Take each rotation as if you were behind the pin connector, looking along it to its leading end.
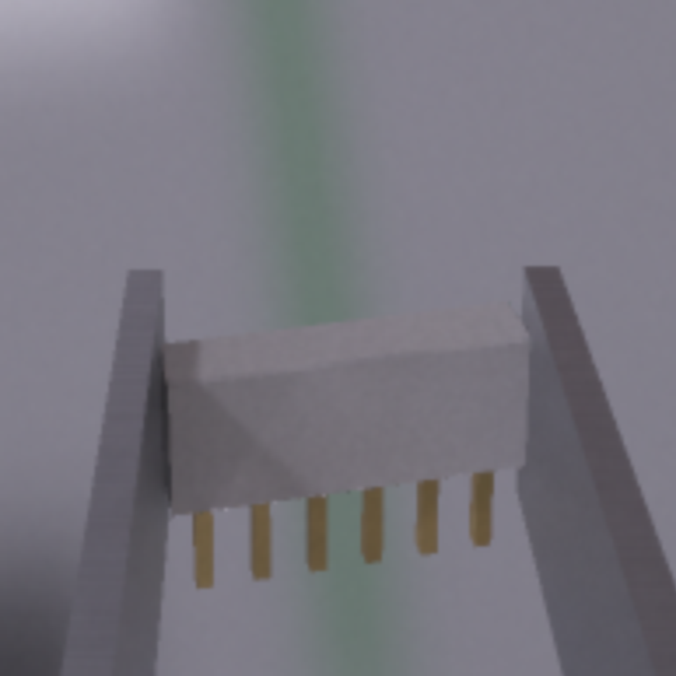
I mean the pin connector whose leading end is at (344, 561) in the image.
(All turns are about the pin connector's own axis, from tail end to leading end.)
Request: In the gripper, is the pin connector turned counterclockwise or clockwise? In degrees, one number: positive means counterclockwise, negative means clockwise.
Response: 12

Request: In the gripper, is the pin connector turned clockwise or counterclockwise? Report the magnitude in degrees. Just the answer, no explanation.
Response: 12 deg counterclockwise
